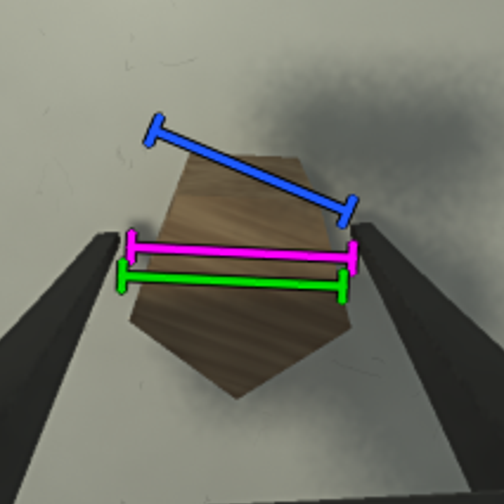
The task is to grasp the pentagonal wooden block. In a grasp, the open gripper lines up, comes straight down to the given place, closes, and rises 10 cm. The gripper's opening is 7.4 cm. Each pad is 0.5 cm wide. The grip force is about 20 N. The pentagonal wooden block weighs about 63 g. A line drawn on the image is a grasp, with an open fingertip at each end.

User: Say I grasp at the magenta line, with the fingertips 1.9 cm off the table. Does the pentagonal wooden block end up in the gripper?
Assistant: Yes.
